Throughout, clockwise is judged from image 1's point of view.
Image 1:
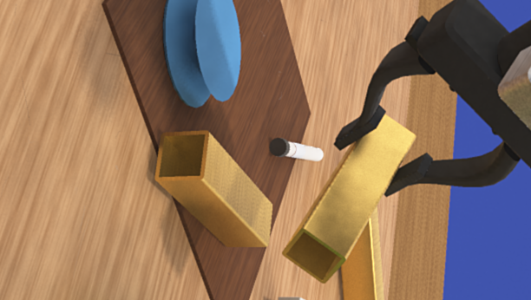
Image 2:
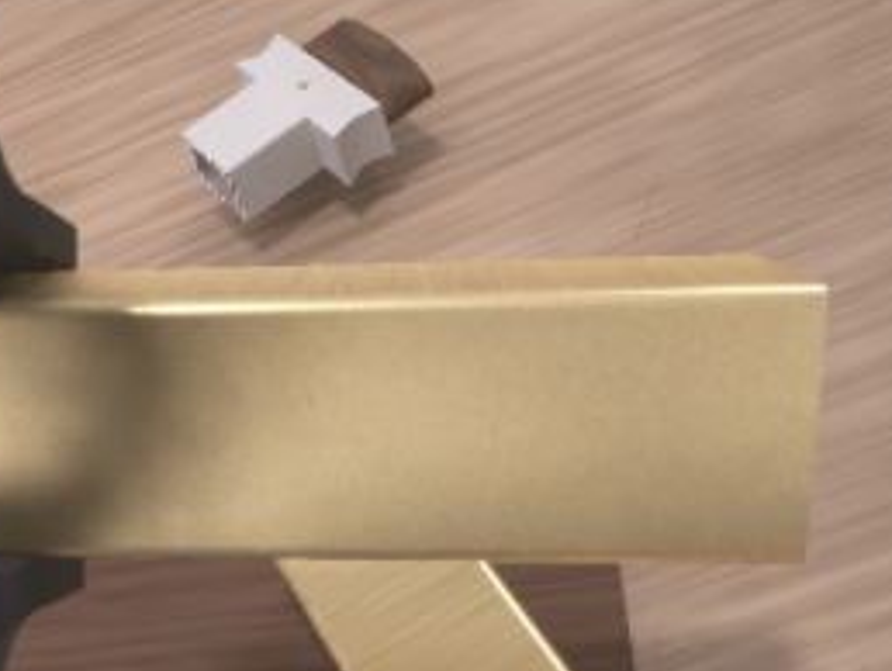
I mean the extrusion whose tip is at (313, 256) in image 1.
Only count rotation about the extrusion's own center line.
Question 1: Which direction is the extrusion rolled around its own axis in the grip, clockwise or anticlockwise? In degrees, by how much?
Anticlockwise, 15.0 deg
